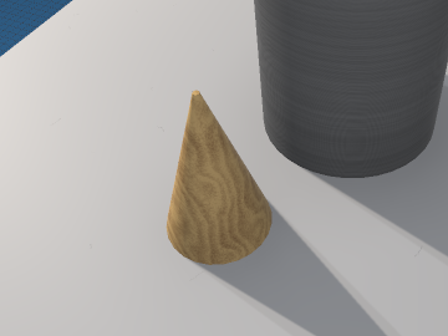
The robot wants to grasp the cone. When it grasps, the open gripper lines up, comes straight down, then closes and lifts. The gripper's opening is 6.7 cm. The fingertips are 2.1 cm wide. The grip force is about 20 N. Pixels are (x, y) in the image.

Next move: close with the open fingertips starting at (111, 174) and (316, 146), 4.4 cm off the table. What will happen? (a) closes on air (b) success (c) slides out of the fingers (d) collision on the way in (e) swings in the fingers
b
